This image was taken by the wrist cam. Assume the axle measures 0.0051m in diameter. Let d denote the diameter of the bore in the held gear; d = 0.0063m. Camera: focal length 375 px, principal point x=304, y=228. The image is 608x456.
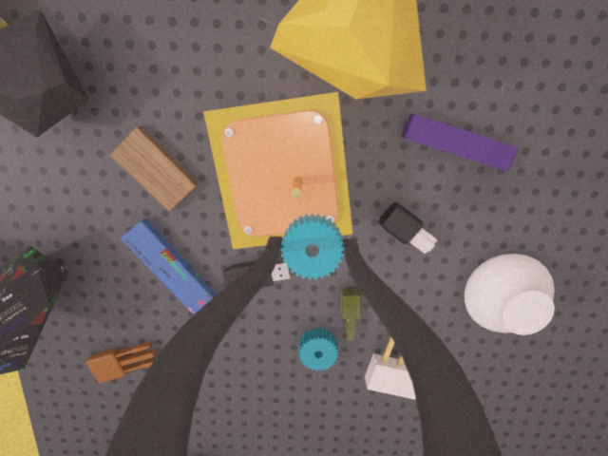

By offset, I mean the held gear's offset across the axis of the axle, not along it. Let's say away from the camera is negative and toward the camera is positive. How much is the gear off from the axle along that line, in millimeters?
-21 mm

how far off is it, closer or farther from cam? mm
farther, 21 mm

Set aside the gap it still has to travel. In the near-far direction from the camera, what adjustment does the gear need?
Move it nearer the camera.

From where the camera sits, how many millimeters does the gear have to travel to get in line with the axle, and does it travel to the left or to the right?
8 mm, to the left
